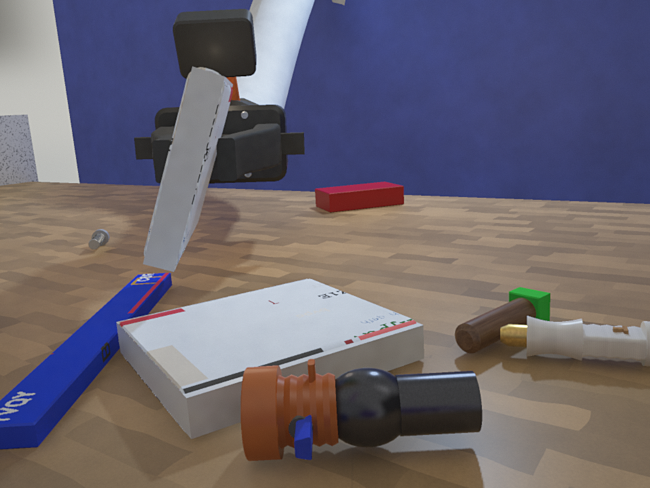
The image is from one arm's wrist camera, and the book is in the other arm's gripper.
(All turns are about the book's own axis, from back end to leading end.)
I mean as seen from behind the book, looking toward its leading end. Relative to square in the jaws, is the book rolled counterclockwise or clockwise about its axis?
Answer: counterclockwise

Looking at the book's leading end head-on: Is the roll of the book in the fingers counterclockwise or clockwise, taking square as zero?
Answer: clockwise

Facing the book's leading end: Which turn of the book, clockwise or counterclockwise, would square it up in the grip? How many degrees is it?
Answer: 18.5 degrees counterclockwise

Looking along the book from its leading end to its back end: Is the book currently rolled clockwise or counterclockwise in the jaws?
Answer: clockwise
